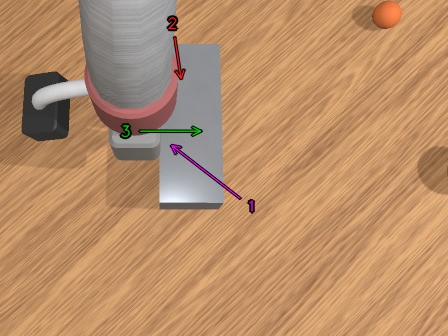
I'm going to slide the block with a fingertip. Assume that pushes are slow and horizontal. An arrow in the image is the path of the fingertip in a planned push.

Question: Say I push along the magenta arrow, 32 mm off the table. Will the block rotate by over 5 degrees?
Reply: Yes
